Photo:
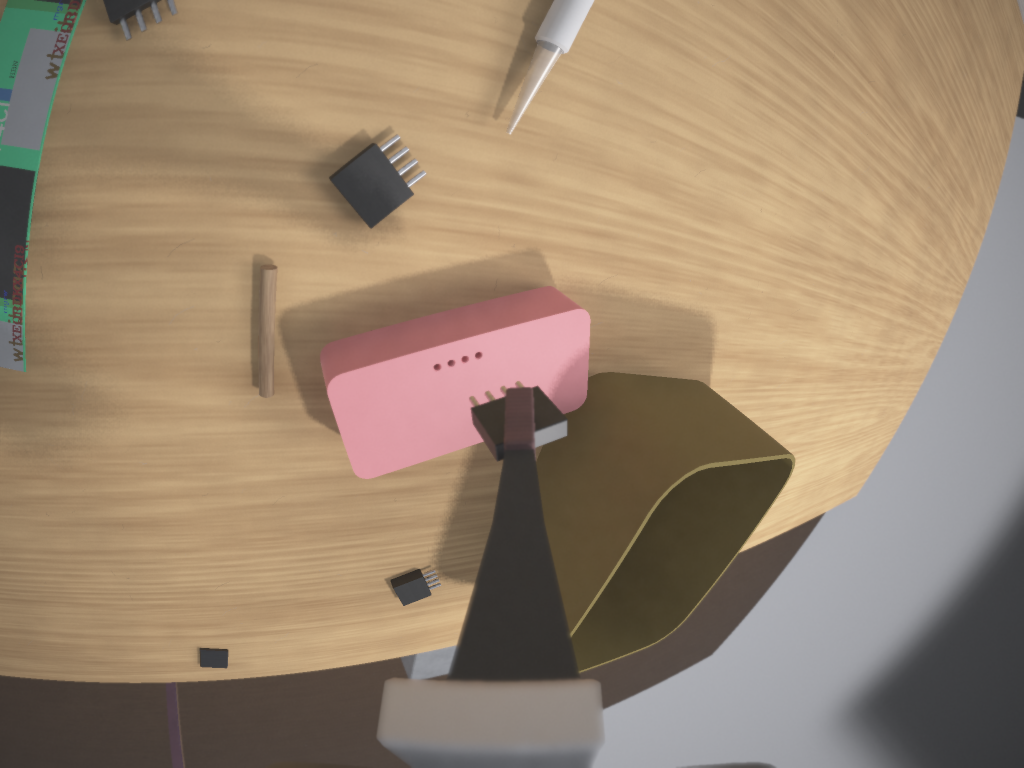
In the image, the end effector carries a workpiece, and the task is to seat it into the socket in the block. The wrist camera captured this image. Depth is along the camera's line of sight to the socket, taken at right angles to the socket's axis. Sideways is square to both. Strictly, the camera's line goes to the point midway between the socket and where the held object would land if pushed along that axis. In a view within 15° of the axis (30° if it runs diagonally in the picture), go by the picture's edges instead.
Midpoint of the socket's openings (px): (458, 361)
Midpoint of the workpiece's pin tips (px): (495, 390)
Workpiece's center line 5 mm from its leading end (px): (501, 399)
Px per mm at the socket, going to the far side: 2.4
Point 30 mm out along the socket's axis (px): (492, 409)
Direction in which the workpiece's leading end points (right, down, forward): [-0.42, -0.51, 0.75]
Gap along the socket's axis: 25.7 mm
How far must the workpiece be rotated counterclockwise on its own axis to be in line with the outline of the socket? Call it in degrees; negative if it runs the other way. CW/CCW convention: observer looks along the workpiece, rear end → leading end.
-0.9
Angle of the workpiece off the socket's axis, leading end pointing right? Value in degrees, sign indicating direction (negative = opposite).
0.0
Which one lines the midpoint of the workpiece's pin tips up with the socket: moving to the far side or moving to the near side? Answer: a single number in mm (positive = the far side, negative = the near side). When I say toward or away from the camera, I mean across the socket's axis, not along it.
+1.4
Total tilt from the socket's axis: 0.0 deg
